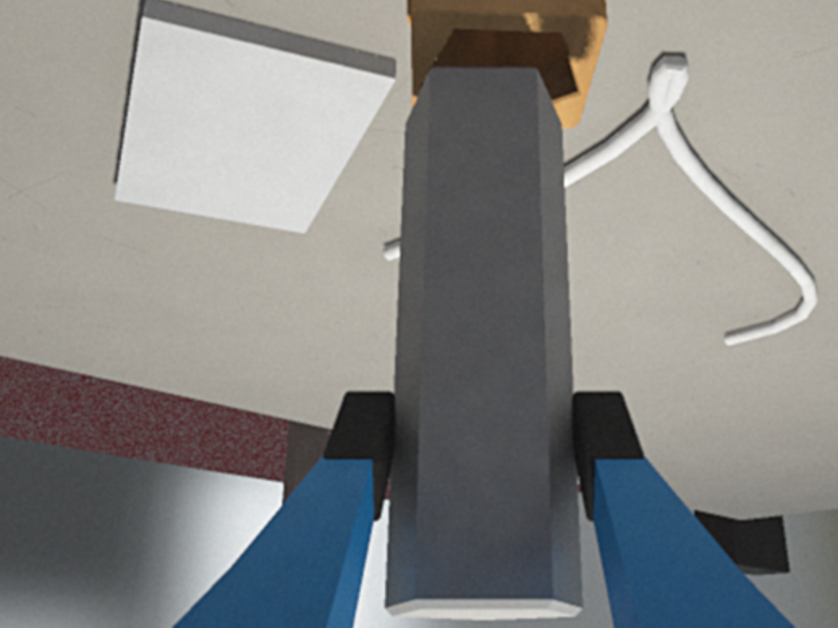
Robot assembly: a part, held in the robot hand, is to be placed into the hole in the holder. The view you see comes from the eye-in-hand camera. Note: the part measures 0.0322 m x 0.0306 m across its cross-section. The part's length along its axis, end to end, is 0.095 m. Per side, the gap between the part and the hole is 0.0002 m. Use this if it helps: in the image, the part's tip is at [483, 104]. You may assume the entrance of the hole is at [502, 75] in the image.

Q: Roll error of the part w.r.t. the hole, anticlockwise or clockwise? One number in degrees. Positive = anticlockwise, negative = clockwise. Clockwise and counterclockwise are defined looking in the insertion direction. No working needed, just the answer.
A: 4
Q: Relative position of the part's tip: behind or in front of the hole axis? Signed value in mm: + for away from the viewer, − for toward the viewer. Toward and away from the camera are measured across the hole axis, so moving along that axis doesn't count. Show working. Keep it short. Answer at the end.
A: Tip at [483, 104], hole at [502, 75]
Gap along the axis ≈ 5.9 mm
Pushed straight in, it lands at [483, 80]
Its miss has a component of 4.2 px away from the viewer
Scale that way ≈ 2.91 px/mm
Offset = 4.2 / 2.91 = 1.4 mm
So: 1.4
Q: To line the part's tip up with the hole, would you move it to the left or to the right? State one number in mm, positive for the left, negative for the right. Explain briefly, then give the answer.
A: Tip at [483, 104], hole at [502, 75]
Gap along the axis ≈ 5.9 mm
Pushed straight in, it lands at [483, 80]
Its miss has a component of 18.9 px to the left
Scale that way ≈ 4.95 px/mm
Offset = 18.9 / 4.95 = 3.8 mm
So: -3.8
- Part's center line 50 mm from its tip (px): [483, 342]
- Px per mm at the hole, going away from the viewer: 2.9
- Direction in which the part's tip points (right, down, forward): [0.00, -0.90, 0.43]
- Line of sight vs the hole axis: 55°
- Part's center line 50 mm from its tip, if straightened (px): [483, 342]
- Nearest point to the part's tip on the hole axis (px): [502, 100]
